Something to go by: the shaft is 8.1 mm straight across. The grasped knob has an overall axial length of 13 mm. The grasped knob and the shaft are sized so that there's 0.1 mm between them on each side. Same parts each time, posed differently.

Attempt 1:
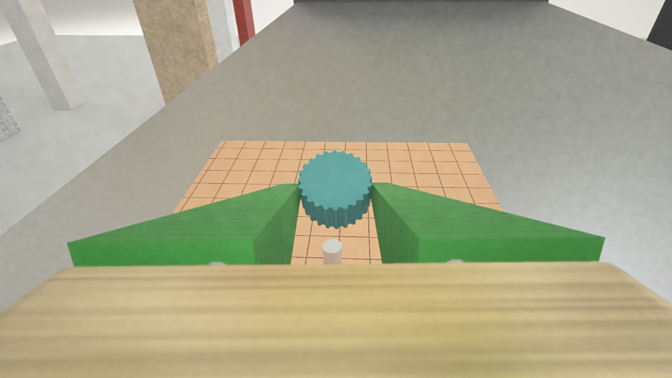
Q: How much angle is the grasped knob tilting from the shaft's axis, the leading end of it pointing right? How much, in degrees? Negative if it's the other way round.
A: 1
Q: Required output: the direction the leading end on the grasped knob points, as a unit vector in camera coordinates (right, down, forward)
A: [0.03, 0.57, 0.82]

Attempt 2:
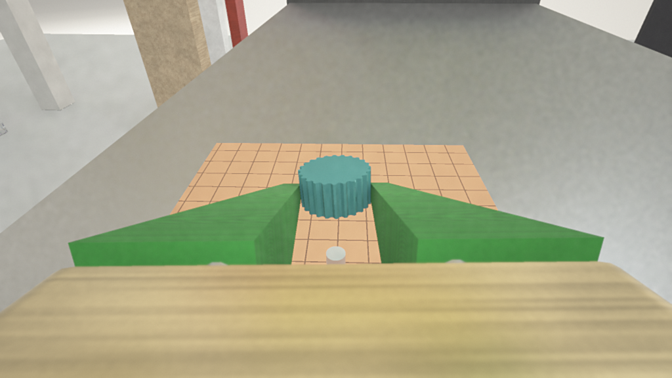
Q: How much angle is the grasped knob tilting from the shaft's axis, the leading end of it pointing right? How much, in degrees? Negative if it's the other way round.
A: 3
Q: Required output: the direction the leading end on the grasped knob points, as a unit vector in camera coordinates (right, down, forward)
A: [0.06, 0.89, 0.46]

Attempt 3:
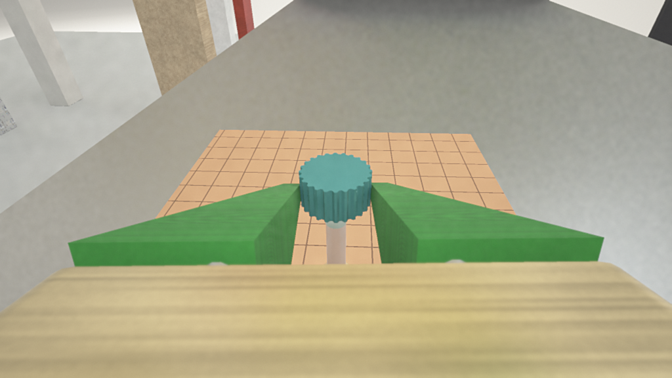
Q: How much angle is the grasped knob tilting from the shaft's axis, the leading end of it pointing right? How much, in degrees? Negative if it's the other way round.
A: 0
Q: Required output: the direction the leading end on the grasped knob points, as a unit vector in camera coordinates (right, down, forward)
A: [0.01, 0.81, 0.59]

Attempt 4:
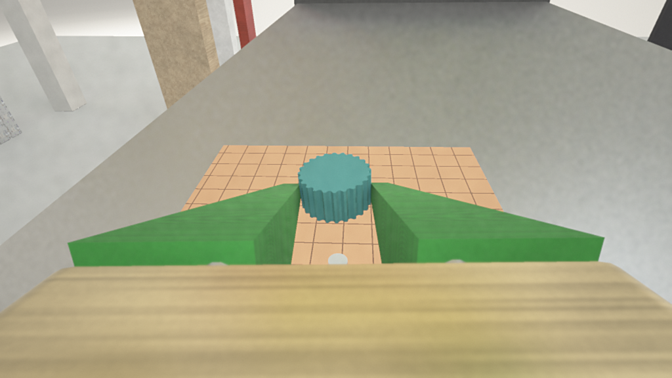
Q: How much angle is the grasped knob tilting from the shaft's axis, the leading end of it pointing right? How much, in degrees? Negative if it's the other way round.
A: 2
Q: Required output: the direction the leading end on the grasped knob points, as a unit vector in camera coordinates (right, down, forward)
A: [0.06, 0.81, 0.59]

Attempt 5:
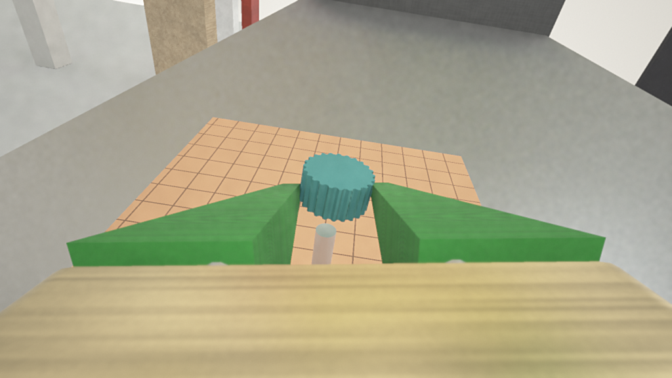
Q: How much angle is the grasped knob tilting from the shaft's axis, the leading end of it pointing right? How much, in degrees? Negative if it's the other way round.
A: -3
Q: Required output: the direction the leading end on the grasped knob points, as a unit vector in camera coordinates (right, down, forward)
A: [-0.18, 0.83, 0.53]

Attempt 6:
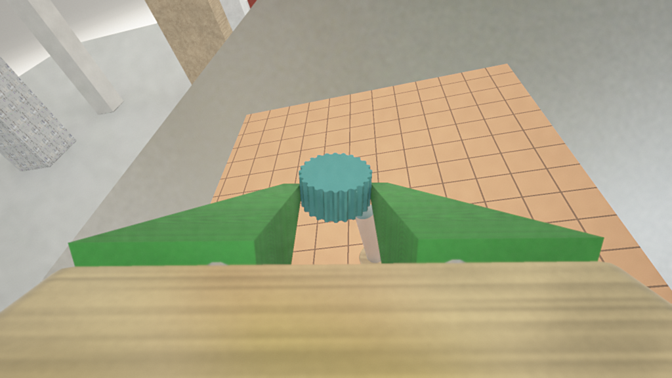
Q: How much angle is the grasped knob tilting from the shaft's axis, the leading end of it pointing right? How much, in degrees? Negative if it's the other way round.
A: -14
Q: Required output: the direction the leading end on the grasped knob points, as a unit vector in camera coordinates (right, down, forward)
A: [0.01, 0.81, 0.59]

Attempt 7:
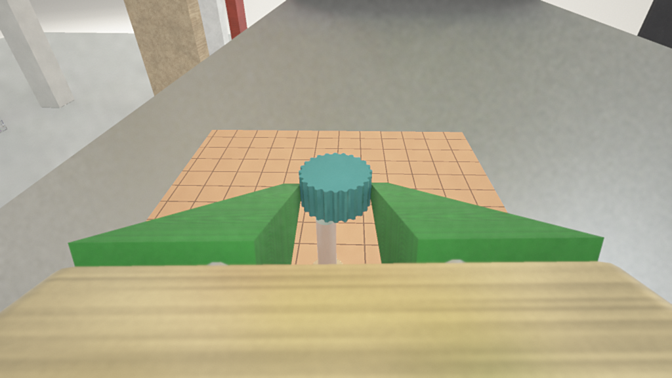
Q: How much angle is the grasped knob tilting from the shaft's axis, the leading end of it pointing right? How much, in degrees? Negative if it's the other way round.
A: 0
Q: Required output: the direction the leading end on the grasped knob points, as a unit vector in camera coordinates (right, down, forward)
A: [0.01, 0.81, 0.59]
